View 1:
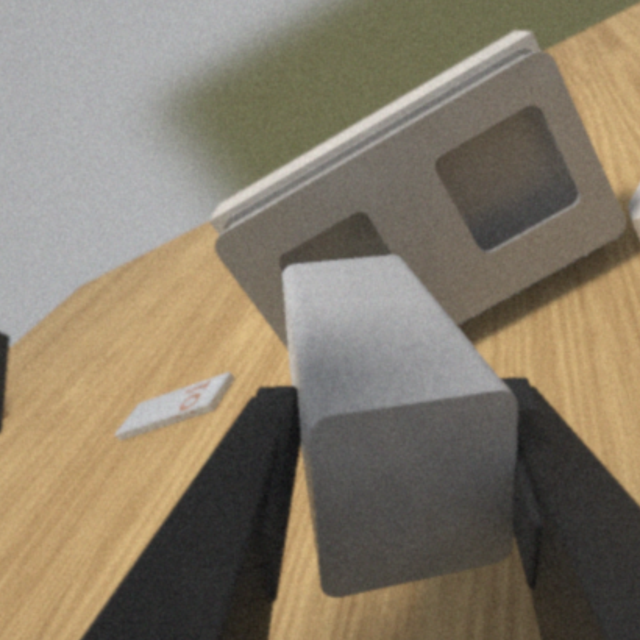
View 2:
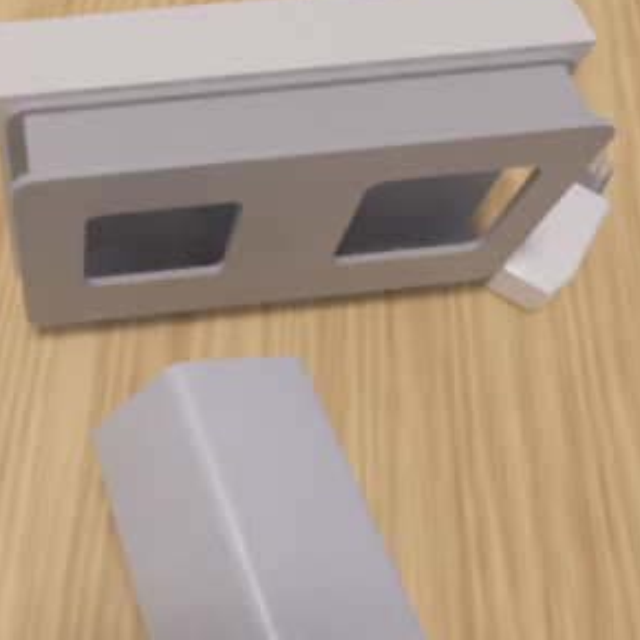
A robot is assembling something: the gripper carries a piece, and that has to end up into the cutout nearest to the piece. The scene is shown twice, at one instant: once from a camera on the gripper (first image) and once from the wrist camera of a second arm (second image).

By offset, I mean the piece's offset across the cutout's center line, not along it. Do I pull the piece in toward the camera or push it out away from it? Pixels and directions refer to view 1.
Push it out away from the camera, 2 mm.
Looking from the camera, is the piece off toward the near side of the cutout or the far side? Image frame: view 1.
Near side
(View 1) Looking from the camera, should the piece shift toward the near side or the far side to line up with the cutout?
Far side
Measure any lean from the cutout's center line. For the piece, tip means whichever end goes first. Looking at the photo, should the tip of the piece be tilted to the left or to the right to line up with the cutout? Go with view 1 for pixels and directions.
To the right.
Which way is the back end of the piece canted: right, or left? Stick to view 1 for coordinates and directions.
It's canted right.
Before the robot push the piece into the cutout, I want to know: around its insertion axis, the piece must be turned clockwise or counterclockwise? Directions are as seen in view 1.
Counterclockwise
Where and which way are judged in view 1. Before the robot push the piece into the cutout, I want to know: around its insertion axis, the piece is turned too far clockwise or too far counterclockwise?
Too far clockwise
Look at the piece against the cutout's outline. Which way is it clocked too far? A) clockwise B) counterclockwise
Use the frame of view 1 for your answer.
A
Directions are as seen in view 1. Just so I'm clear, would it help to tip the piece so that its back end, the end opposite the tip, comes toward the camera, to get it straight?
No
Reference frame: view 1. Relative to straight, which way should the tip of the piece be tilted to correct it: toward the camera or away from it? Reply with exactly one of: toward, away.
toward
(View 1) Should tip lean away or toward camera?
toward
